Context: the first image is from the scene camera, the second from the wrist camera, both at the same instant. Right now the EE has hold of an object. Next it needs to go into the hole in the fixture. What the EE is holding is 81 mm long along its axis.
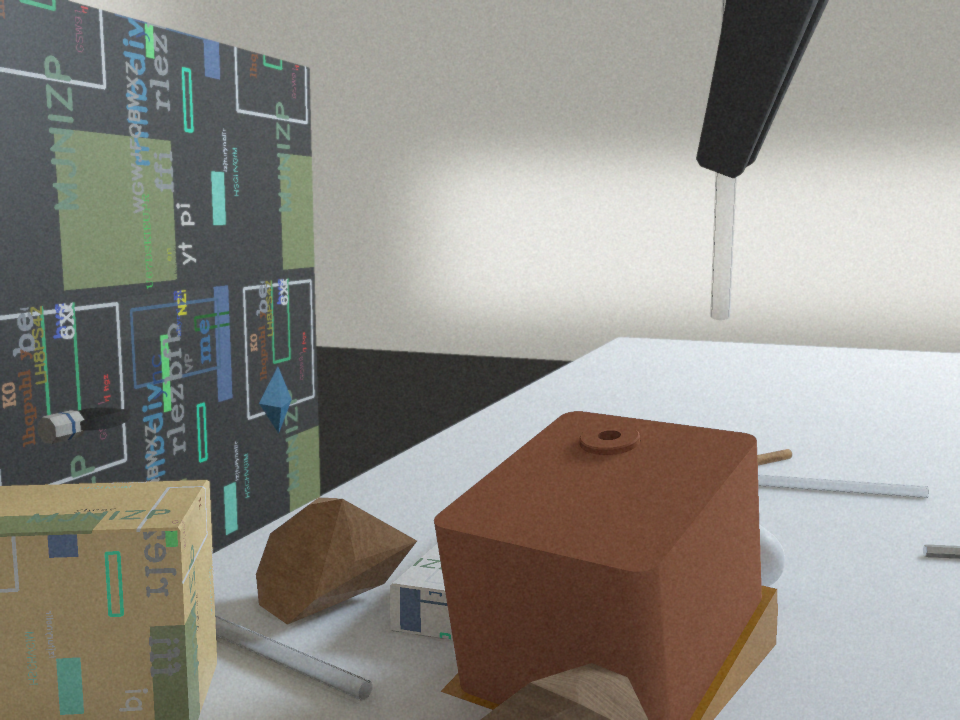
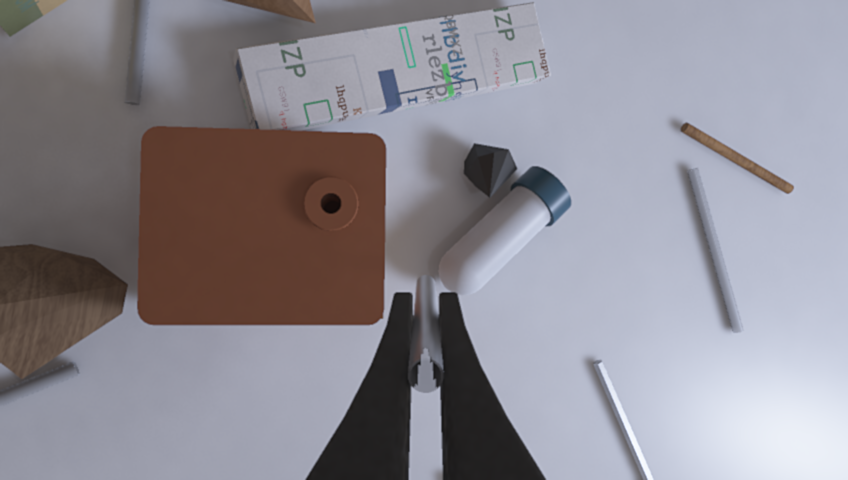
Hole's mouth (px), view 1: x=609, y=435
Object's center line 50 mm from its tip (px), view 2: x=425, y=327
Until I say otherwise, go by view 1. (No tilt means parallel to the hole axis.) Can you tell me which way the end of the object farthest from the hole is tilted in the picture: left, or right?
Right
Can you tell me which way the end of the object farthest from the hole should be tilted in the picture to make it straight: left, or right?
Left
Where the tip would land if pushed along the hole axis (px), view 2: x=415, y=281
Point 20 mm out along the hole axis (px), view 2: x=329, y=197
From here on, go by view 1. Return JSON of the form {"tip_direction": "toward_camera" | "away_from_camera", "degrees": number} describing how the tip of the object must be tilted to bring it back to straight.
{"tip_direction": "toward_camera", "degrees": 9}
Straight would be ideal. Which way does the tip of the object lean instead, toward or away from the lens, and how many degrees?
Away from the lens, 9°
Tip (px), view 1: x=720, y=315
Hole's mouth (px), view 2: x=331, y=203
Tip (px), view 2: x=425, y=284
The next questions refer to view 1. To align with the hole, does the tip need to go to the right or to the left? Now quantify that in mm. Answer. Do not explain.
Left, 32 mm
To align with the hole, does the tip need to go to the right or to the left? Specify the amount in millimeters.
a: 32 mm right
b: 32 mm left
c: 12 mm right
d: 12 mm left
b
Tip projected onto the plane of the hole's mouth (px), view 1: x=724, y=408
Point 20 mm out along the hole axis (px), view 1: x=603, y=366
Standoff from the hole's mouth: 27 mm
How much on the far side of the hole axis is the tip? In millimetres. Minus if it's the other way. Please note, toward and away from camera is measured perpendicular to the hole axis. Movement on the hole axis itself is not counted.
+14
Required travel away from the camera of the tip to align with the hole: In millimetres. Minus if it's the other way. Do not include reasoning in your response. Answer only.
-14
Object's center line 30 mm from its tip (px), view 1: x=724, y=210
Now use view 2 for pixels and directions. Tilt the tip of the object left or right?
Left
